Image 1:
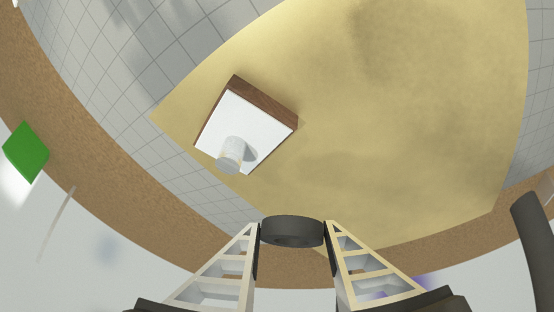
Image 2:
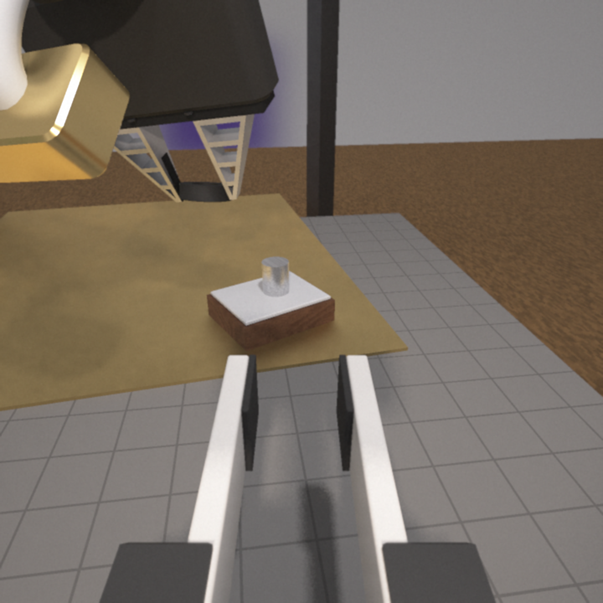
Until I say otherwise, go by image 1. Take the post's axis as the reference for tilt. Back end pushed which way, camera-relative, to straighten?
Toward the camera.

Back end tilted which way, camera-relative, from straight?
Away from the camera.

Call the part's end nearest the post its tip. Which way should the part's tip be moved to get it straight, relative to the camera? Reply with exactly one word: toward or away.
away

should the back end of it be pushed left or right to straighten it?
left

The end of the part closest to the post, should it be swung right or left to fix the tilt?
It should be swung right.

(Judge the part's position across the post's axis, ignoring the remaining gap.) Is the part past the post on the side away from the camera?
No

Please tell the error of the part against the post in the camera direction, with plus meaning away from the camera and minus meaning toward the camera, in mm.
-10.1 mm

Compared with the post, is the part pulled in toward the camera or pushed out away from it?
Pulled in

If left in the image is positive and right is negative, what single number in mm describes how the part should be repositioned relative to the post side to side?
+41.5 mm

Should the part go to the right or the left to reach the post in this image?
The left

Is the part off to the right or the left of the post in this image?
The right
